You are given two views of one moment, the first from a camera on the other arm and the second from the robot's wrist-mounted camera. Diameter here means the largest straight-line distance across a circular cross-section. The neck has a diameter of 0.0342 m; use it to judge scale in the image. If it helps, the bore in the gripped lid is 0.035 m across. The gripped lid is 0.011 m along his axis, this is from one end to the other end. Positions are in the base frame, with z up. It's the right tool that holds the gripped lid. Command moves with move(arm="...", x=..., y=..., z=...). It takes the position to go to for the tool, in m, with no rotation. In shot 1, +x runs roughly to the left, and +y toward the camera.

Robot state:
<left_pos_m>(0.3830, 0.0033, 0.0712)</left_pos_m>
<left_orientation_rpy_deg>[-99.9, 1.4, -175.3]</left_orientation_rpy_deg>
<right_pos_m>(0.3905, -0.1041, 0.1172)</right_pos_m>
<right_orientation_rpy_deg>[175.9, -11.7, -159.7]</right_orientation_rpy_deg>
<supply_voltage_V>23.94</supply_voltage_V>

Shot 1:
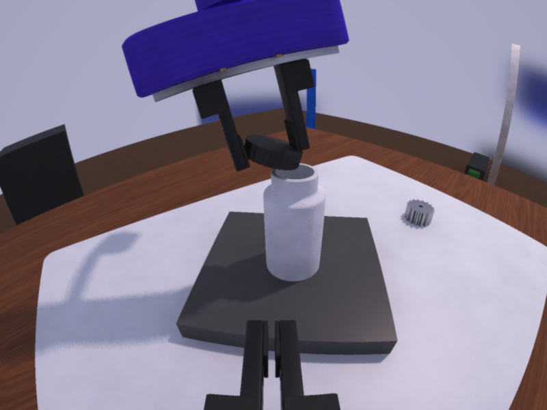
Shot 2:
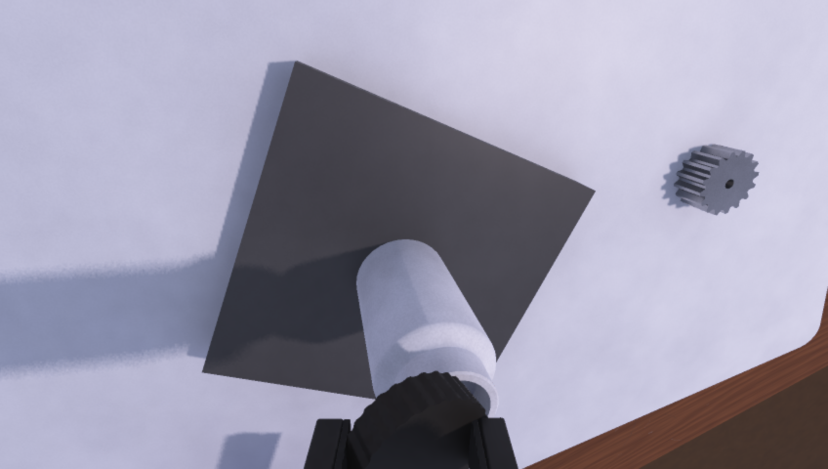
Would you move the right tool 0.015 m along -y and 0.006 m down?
move(arm="right", x=0.3905, y=-0.1191, z=0.1112)
